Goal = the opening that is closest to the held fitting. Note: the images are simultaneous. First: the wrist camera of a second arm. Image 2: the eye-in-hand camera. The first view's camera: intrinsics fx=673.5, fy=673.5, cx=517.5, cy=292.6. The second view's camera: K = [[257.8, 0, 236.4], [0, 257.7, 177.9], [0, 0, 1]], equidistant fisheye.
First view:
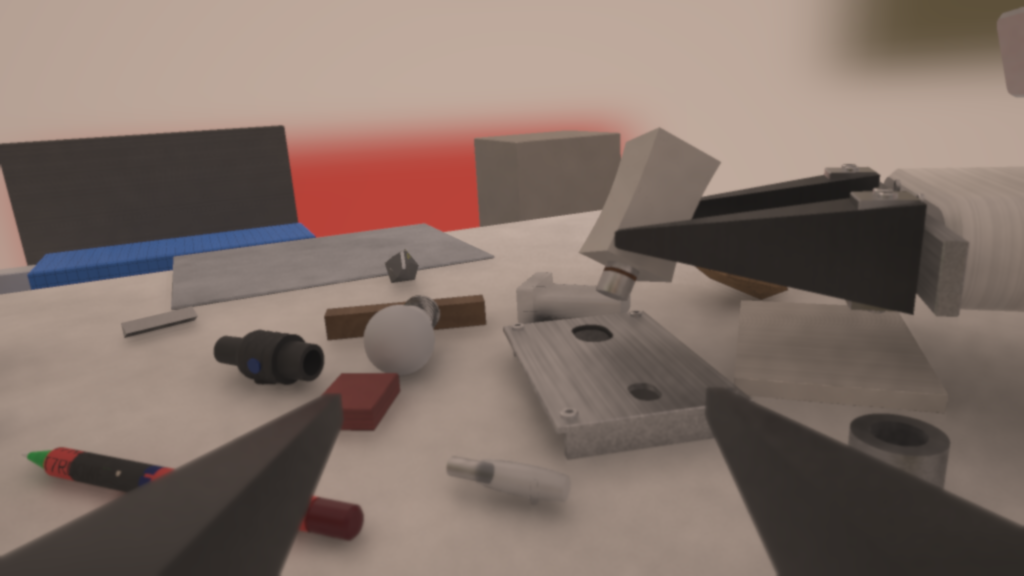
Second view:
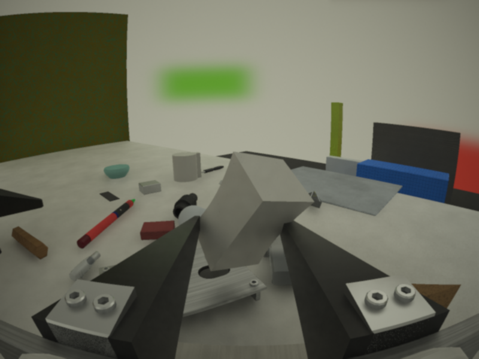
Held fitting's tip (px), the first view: (611, 295)
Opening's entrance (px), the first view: (592, 332)
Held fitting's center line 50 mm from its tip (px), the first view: (659, 180)
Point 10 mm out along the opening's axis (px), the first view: (591, 309)
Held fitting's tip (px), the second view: (217, 257)
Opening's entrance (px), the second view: (214, 270)
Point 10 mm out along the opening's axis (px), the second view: (213, 257)
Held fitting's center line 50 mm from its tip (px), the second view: (260, 197)
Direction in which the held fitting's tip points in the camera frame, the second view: [-0.44, 0.73, 0.53]
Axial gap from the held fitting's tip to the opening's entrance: 14.9 mm
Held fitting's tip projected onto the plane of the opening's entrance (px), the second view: (218, 277)
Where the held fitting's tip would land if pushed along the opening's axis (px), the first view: (611, 331)

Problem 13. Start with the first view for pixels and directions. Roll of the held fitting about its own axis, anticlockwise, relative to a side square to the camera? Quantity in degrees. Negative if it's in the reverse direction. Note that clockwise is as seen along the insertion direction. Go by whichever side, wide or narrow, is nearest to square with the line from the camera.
22.0

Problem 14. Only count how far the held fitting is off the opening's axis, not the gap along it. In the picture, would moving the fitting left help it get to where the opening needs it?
Yes

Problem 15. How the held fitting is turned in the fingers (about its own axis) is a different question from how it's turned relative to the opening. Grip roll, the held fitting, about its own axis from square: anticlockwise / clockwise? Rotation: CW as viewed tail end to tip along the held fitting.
Anticlockwise

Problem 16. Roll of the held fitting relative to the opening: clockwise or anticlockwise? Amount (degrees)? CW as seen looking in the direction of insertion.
Anticlockwise, 1.8 deg

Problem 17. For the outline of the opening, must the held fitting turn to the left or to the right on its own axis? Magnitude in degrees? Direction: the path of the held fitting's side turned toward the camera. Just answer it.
Left, 1.8 deg

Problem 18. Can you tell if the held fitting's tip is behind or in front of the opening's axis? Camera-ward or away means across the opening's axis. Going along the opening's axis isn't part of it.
Behind

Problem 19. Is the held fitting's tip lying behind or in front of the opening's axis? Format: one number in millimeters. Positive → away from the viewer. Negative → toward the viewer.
1.9

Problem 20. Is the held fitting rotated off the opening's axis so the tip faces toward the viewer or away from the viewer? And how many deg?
Toward, 24.8 deg

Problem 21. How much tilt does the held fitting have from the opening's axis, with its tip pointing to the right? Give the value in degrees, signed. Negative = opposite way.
-23.6

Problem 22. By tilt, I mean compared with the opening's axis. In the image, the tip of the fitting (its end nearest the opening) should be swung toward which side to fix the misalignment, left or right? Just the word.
right
